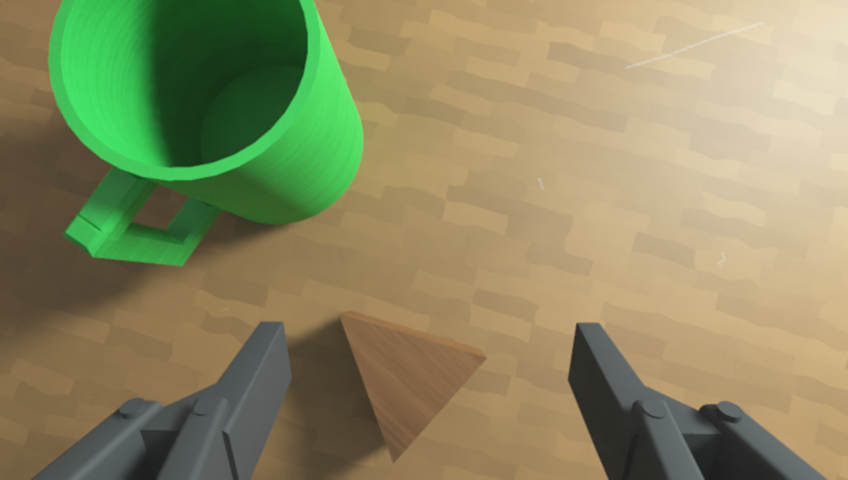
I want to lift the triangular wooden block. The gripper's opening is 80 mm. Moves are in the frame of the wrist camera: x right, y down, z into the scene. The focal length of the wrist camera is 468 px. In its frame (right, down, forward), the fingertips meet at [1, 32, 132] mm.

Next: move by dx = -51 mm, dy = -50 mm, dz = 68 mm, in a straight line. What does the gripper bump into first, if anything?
The mug

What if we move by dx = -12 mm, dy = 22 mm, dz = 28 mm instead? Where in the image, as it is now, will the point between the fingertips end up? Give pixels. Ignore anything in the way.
[392, 396]

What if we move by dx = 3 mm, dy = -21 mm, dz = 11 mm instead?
[437, 273]

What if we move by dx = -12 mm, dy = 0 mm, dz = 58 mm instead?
[398, 317]

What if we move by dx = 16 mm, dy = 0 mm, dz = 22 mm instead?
[478, 335]

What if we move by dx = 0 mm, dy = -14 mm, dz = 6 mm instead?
[428, 298]

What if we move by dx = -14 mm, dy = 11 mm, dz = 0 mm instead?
[378, 392]

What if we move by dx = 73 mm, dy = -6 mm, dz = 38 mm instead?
[628, 310]

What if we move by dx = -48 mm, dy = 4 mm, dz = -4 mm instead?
[251, 370]
